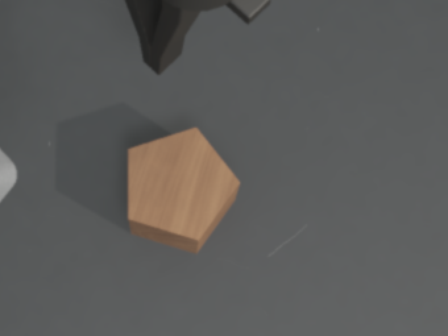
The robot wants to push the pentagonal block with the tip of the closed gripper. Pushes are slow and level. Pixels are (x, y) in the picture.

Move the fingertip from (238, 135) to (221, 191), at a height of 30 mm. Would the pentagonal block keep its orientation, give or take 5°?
No
